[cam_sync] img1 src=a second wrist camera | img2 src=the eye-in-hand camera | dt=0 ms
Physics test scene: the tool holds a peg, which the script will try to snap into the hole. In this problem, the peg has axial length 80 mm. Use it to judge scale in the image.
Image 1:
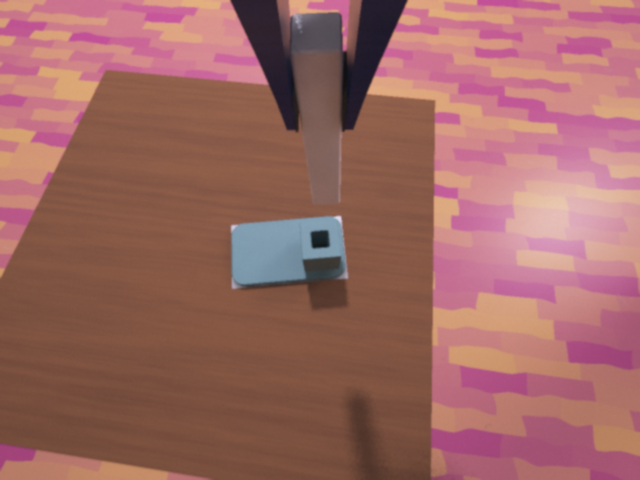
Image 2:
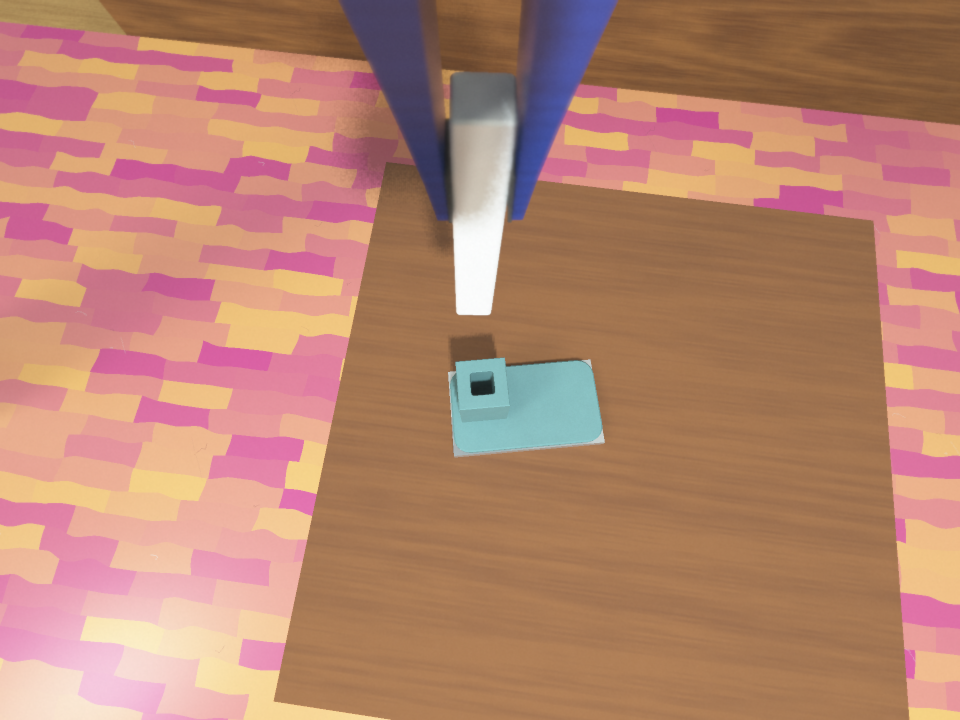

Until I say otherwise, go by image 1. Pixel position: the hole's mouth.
[320, 239]
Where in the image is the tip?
[326, 192]
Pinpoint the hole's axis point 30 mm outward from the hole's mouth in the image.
[319, 223]
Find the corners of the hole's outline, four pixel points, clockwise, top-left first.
[310, 231], [328, 229], [330, 247], [311, 248]
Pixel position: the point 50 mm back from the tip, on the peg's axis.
[321, 118]
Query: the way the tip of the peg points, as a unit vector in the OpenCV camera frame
[0.04, 0.31, 0.95]
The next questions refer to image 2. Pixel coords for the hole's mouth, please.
[482, 383]
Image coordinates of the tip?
[473, 299]
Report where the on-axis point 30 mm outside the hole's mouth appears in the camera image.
[482, 365]
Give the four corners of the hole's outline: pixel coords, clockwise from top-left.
[469, 372], [493, 370], [495, 393], [471, 395]
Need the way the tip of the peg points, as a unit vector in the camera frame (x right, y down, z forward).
[-0.03, 0.31, 0.95]
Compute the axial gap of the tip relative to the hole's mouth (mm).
83.8 mm
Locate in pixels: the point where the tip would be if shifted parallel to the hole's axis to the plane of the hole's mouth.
[476, 371]
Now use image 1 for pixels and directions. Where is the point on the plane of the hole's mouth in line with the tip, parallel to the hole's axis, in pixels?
[324, 248]
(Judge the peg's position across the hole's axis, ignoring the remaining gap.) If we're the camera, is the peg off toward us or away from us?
toward us
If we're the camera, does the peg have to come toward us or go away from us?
away from us
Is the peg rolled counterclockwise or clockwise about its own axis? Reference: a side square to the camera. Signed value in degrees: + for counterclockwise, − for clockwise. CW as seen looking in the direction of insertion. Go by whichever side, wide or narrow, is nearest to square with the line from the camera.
-2.6
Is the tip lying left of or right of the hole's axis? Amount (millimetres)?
Right, 3.0 mm
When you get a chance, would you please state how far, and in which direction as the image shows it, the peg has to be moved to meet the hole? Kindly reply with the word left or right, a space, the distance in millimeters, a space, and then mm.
left 3.0 mm
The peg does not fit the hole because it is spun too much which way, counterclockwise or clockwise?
clockwise
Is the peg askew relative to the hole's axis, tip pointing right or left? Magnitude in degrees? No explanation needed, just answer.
Right, 2.3°
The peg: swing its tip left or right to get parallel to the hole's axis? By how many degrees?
Left, 2.3°
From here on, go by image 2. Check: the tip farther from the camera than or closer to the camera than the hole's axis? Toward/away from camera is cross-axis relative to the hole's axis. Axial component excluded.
Farther
